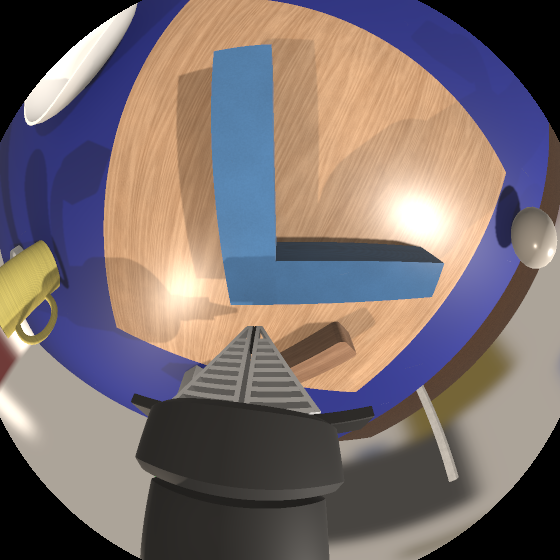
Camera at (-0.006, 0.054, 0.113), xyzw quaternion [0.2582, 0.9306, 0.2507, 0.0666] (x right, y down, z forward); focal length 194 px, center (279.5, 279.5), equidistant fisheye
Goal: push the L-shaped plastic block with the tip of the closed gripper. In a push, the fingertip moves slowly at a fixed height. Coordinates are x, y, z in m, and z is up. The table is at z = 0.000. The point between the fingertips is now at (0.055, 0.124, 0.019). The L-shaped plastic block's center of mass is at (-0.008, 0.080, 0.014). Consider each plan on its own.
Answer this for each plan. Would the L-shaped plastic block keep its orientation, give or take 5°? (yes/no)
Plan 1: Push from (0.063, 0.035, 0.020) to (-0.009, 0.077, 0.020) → yes
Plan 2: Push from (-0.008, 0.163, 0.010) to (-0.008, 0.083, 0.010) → yes
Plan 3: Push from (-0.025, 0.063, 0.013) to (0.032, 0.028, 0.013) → no
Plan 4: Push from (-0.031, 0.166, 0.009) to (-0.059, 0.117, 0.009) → no
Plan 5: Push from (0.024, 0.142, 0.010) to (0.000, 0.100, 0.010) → yes
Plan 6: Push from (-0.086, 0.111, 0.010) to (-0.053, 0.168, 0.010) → no
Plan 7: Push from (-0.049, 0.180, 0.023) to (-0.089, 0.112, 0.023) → no
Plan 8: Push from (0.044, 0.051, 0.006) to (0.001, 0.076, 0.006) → yes
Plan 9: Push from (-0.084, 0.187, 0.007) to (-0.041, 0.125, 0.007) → yes
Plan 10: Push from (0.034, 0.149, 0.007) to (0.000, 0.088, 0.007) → yes
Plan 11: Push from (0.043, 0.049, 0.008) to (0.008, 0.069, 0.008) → yes
